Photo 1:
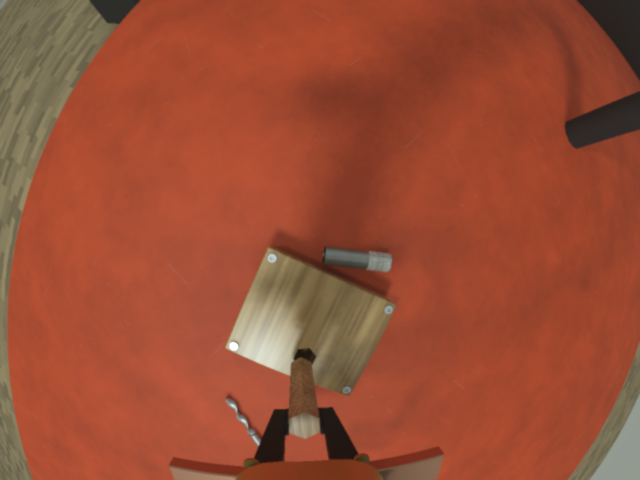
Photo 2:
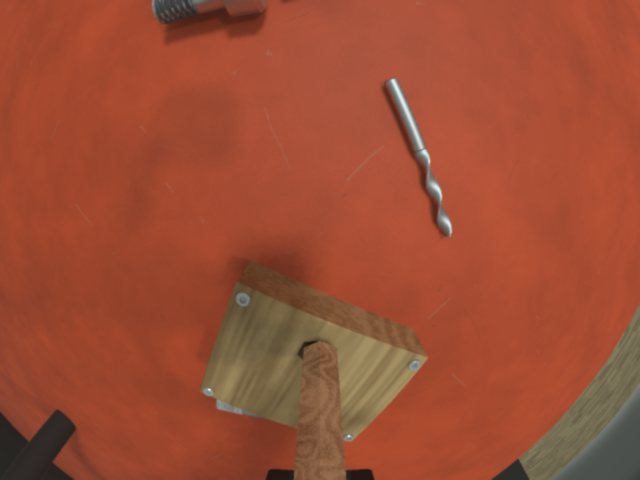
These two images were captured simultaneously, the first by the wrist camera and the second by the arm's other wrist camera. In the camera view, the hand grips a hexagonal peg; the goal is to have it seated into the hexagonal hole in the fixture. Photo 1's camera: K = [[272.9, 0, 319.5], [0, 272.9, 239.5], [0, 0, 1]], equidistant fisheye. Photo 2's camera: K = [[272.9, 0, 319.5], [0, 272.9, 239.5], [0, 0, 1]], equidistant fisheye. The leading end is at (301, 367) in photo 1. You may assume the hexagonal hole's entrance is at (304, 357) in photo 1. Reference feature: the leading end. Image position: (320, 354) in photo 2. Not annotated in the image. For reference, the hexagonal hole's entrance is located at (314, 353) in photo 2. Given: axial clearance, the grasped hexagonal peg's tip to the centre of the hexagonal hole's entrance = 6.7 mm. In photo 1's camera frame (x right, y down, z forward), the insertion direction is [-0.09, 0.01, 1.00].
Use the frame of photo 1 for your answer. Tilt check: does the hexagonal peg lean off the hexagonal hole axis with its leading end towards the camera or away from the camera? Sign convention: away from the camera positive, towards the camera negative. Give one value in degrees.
2
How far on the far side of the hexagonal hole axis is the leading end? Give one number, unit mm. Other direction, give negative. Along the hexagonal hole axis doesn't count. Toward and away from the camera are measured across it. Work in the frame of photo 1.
4.5
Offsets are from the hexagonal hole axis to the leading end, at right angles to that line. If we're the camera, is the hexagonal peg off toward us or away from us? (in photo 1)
away from us
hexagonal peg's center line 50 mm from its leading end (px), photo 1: (303, 406)
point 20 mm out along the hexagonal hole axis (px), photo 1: (305, 370)
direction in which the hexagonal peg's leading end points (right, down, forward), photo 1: [-0.08, 0.04, 1.00]
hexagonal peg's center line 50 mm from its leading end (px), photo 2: (320, 459)
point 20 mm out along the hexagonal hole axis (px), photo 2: (313, 383)
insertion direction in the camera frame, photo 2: [0.01, -0.26, 0.97]
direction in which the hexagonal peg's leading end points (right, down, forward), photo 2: [0.00, -0.30, 0.95]
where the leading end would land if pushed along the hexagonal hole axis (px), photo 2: (320, 345)
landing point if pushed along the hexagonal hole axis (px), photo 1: (301, 363)
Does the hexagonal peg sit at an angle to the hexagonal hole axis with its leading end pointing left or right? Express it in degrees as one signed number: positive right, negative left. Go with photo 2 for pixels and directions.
0
